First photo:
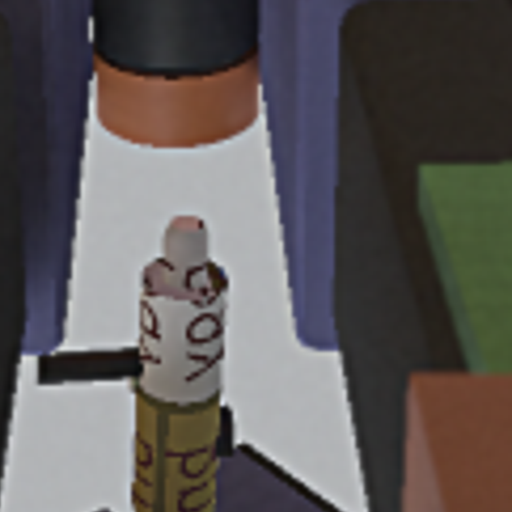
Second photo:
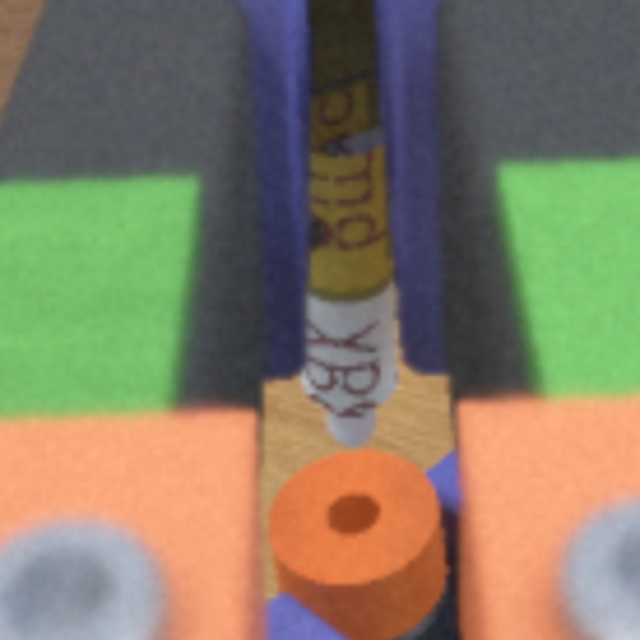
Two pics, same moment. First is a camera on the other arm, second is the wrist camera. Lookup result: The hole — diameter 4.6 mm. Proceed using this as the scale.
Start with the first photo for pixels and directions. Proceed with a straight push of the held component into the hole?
No. Swing the held component's rear end 4 degrees to the right and 4 degrees away from the viewer, pivoting on its tip. Shift the held component 0.6 mm to the left and 2.5 mm away from the viewer. Then slide it straight in.
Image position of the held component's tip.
(187, 222)
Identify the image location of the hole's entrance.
(177, 107)
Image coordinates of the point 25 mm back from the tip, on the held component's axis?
(174, 477)
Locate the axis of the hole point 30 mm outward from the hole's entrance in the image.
(184, 401)
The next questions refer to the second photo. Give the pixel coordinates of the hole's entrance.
(352, 513)
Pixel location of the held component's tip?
(352, 433)
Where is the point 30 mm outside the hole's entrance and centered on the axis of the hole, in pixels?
(304, 200)
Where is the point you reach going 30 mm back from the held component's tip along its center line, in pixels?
(339, 100)
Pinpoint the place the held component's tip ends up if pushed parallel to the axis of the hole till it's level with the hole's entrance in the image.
(367, 533)
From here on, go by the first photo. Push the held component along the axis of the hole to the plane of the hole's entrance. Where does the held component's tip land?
(185, 120)
